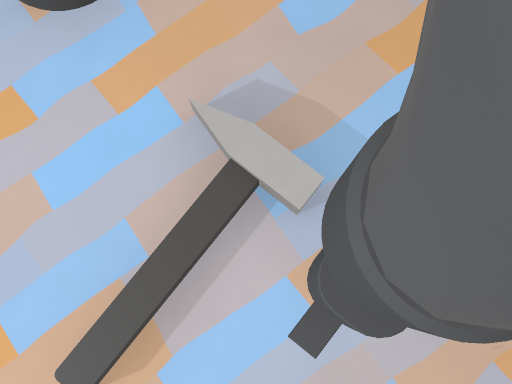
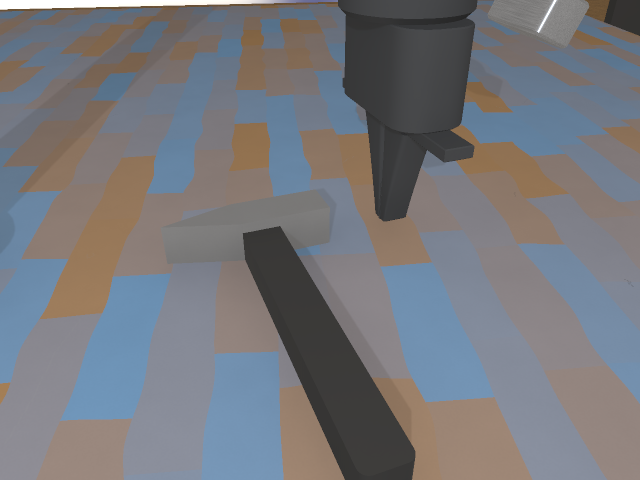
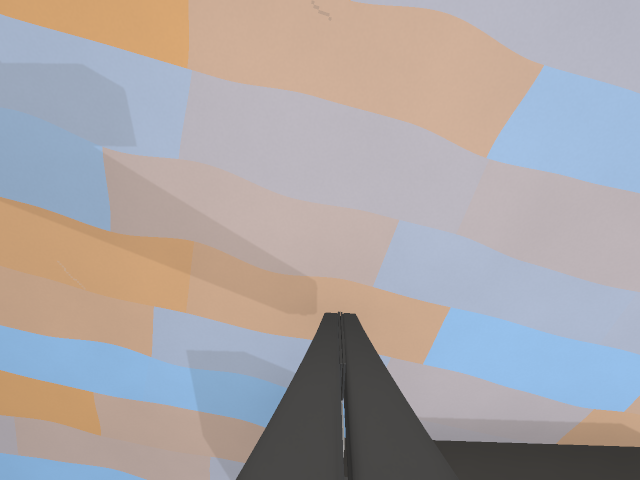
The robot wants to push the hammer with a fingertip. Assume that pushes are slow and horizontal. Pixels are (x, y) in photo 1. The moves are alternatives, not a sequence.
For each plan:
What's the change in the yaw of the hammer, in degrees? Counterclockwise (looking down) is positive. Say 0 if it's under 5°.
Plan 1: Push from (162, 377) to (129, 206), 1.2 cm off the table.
-41
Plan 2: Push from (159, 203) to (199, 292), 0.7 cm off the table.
29
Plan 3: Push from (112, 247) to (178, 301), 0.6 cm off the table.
22
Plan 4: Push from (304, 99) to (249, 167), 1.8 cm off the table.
0
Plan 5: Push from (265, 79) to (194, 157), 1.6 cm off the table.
40
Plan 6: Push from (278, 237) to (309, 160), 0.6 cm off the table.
44
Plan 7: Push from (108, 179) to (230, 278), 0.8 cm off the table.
41
